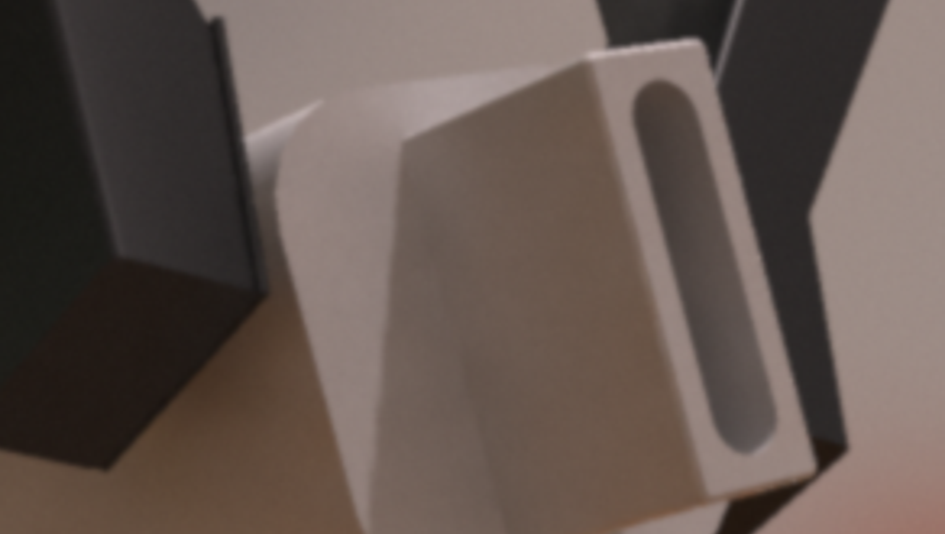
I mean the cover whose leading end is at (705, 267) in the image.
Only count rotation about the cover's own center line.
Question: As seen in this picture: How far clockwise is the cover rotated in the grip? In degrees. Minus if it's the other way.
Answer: -22

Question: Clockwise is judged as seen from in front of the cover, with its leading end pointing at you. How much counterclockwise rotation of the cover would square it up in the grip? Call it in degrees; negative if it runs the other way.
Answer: -22

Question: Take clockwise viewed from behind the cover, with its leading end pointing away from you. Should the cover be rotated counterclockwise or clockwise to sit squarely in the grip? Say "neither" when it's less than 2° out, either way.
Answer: counterclockwise
